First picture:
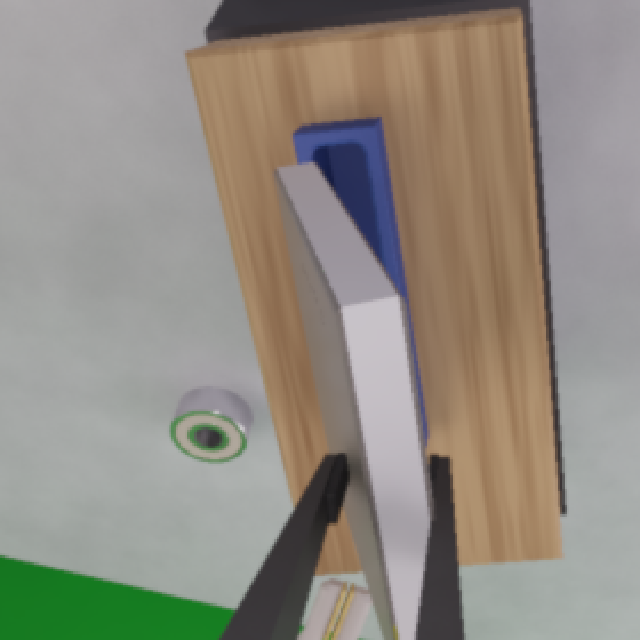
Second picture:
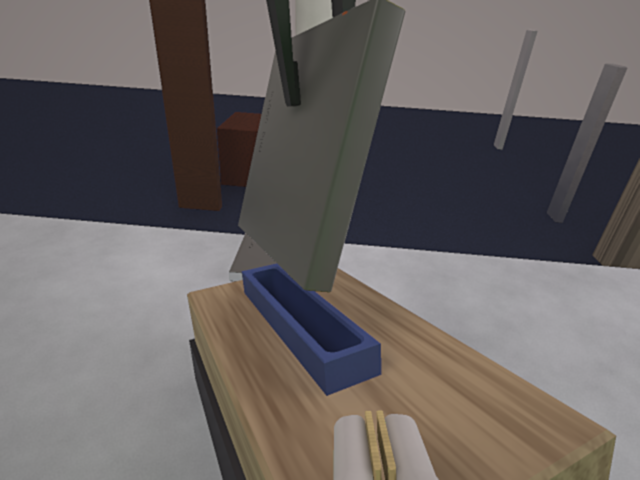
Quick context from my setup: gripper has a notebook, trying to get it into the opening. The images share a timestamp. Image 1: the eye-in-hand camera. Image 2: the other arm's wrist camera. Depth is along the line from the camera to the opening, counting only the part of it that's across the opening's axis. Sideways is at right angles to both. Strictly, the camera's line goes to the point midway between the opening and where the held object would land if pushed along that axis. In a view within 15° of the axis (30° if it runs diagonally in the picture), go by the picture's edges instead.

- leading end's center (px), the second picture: x=275, y=252
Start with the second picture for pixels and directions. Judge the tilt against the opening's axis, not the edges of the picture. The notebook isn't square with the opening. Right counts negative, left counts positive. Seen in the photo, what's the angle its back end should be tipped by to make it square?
19°
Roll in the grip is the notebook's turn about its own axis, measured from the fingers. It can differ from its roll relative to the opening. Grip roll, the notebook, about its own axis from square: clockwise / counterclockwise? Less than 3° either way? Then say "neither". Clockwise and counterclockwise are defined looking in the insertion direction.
counterclockwise
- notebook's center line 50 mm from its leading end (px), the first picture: x=366, y=435
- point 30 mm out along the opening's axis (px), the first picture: x=346, y=356
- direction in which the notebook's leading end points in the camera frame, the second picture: [-0.24, 0.95, 0.18]
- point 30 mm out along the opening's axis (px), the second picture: x=288, y=228
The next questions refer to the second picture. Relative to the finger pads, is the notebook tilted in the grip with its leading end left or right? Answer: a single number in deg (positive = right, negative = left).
-19
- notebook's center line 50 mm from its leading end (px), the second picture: x=304, y=125
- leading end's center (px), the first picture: x=326, y=334
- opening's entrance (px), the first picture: x=364, y=308
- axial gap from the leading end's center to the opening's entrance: 21.0 mm
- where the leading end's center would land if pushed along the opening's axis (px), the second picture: x=280, y=300
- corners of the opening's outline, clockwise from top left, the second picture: x=250, y=271, x=275, y=266, x=364, y=340, x=329, y=352
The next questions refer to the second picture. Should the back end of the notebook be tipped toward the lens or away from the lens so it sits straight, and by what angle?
Toward the lens, 4°
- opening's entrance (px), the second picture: x=295, y=298
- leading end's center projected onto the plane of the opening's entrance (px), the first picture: x=340, y=302
